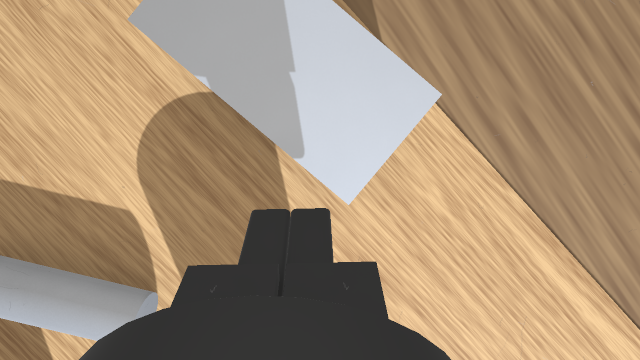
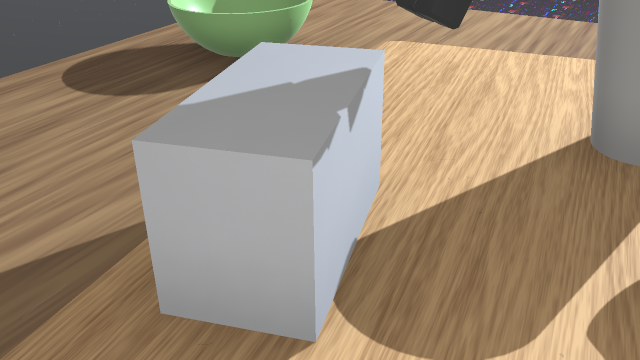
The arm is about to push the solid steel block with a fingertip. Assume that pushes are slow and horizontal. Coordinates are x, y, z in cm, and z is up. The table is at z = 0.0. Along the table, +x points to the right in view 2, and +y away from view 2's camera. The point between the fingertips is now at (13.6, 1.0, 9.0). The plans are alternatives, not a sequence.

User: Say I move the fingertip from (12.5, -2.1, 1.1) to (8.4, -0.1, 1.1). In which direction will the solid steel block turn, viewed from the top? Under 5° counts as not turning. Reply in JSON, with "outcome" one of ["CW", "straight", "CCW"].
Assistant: {"outcome": "CCW"}

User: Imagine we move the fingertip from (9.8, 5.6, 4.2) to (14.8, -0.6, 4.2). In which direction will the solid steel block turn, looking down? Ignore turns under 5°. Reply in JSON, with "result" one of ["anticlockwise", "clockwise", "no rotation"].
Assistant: {"result": "clockwise"}
